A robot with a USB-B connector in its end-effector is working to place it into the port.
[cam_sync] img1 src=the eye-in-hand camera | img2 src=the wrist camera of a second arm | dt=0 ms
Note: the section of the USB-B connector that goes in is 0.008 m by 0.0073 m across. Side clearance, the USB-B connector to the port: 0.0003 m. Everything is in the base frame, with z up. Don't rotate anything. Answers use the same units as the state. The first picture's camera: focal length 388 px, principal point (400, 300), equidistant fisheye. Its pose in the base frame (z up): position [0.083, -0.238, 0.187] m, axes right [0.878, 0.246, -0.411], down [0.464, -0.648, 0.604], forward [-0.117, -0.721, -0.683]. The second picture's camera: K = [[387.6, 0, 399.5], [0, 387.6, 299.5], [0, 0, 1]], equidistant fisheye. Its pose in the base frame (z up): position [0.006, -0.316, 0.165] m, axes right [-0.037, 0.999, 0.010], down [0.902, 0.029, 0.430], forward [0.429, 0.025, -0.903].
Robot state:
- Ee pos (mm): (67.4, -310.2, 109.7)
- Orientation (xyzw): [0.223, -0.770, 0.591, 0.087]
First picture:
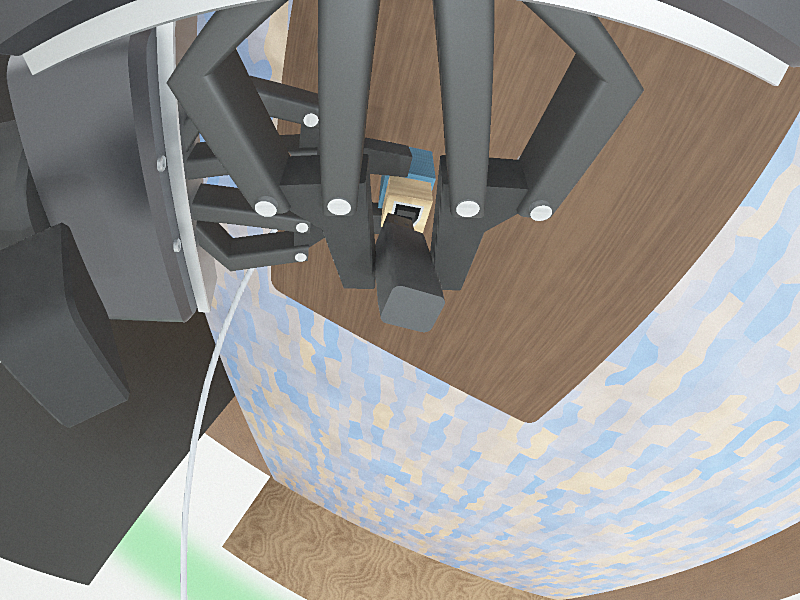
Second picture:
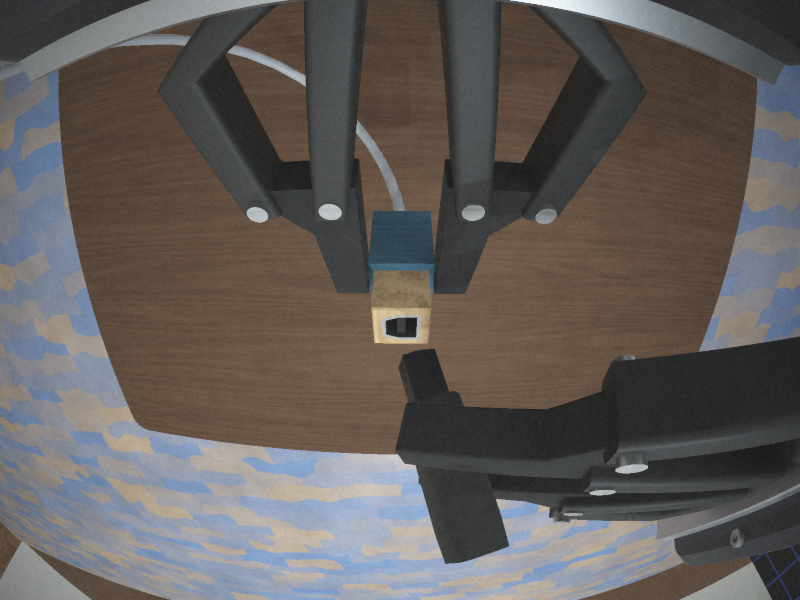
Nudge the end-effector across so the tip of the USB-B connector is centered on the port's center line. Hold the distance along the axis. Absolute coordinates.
(71.4, -313.3, 107.9)
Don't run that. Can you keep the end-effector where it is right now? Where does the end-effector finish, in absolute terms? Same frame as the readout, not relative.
(67.4, -310.2, 109.7)
